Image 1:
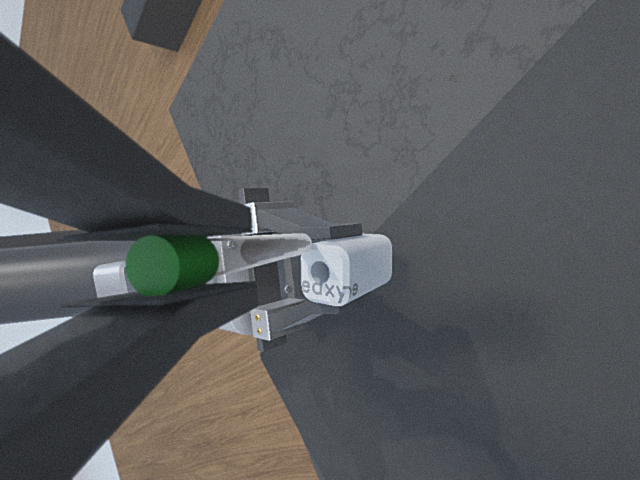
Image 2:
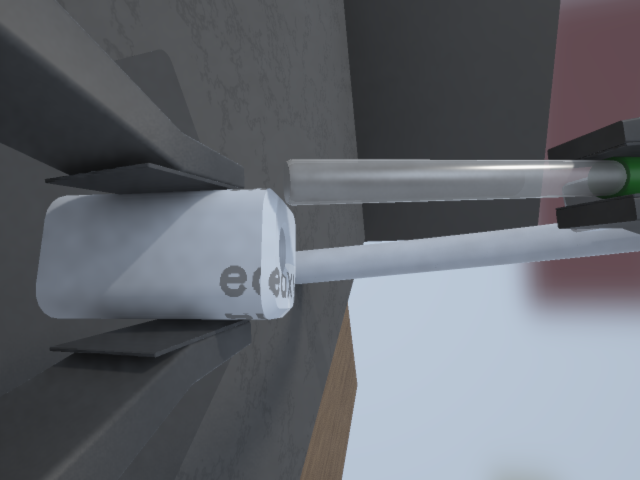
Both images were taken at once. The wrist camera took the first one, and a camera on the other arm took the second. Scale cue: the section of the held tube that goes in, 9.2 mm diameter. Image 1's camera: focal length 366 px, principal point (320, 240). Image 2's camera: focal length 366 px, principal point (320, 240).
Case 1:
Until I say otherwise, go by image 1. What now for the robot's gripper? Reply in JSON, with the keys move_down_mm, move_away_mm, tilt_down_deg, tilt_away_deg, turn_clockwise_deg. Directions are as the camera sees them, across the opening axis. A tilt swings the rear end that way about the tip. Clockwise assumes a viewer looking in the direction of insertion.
{"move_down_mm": 14.3, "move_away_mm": -3.4, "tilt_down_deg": -1, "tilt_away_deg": 22, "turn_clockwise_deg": 0}

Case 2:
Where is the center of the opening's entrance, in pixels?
(318, 272)

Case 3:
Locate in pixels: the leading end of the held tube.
(302, 243)

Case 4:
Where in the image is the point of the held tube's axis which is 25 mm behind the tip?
(284, 246)

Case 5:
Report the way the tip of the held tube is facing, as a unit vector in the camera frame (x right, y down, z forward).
[0.22, -0.03, 0.97]

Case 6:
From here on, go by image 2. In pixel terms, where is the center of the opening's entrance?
(285, 250)

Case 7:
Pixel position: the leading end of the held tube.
(286, 182)

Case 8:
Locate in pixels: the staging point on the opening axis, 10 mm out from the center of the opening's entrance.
(331, 249)

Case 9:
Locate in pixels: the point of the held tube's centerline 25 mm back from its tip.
(399, 181)

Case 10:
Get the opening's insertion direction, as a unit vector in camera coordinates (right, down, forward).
[-0.99, 0.02, 0.11]

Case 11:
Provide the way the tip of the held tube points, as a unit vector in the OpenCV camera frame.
[-0.96, 0.05, -0.26]

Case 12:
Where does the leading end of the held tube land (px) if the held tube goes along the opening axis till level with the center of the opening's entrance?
(278, 183)

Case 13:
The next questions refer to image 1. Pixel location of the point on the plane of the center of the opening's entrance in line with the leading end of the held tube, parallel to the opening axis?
(304, 243)
